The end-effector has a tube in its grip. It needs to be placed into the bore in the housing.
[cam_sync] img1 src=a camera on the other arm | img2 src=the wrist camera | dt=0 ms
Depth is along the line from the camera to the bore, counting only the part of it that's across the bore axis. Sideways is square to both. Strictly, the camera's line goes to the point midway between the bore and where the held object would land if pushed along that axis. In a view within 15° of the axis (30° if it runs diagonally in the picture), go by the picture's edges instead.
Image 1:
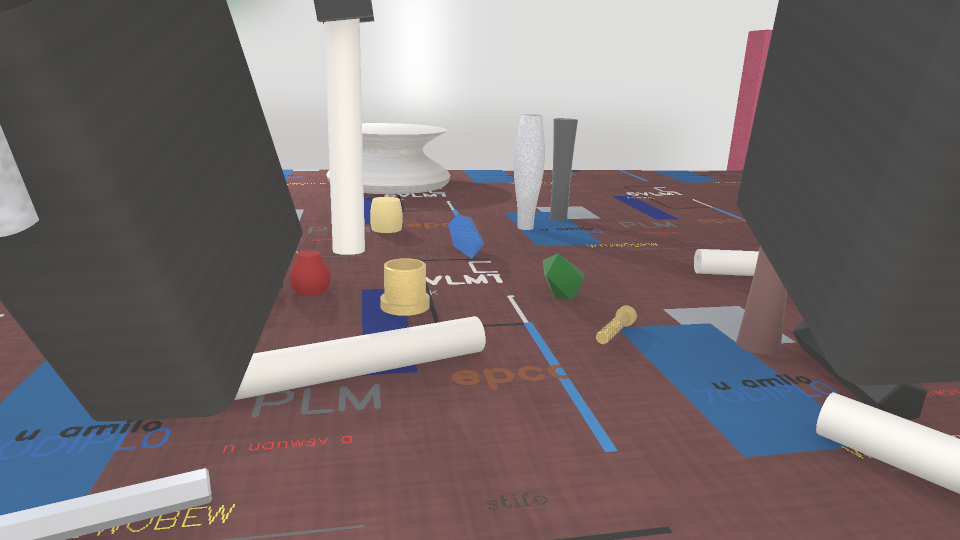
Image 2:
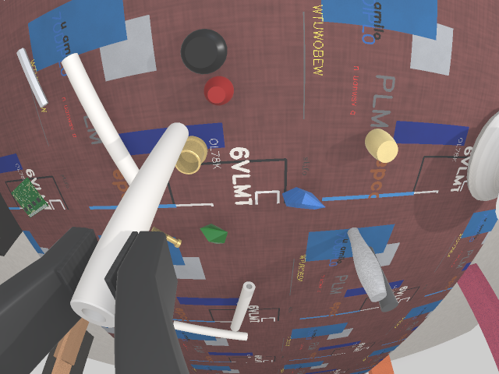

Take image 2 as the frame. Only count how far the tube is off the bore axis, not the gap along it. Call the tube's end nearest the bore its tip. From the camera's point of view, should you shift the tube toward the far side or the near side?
The far side
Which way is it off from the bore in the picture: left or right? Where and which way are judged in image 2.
Left
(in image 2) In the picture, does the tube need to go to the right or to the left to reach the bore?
It needs to go to the right.
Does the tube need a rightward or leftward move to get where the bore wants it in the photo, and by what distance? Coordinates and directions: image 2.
Rightward, 15.9 mm
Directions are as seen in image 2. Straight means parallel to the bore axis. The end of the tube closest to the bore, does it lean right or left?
It leans left.
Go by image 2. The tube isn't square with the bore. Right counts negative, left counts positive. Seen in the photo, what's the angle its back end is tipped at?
-2°
